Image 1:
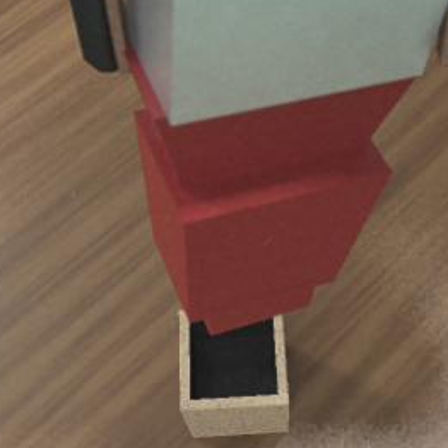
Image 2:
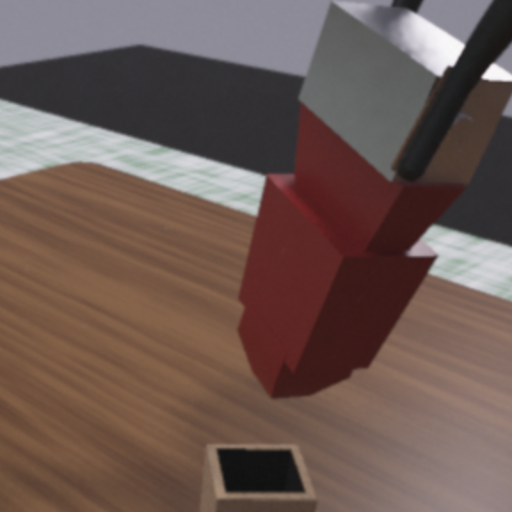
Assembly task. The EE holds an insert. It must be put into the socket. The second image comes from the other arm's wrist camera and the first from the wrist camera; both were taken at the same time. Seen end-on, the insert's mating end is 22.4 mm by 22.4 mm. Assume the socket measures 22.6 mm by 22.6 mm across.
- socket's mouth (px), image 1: [232, 355]
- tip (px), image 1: [236, 303]
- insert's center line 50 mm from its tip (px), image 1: [262, 144]
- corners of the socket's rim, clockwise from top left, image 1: [188, 317], [273, 312], [278, 394], [190, 400]
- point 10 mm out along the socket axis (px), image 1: [230, 342]
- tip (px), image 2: [280, 383]
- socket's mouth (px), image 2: [259, 470]
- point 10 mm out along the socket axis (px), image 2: [263, 441]
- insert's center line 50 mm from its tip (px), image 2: [348, 216]
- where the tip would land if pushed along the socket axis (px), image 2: [267, 475]
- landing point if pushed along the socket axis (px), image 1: [242, 348]

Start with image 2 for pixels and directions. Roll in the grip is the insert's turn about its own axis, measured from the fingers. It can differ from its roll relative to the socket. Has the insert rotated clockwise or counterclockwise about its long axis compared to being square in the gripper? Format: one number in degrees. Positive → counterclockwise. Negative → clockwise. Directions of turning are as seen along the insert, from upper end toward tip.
23

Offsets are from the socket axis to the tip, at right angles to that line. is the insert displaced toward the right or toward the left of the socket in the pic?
toward the right

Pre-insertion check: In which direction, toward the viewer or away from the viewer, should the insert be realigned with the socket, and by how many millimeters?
Away from the viewer, 2.3 mm

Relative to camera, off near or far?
Near

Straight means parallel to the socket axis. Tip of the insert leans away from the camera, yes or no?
Yes

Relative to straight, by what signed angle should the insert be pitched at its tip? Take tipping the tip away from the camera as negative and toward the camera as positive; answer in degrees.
+6°

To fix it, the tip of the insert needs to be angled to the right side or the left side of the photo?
It needs to be angled to the right side.

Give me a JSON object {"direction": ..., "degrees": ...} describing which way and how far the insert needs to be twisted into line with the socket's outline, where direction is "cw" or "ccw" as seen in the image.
{"direction": "cw", "degrees": 19}
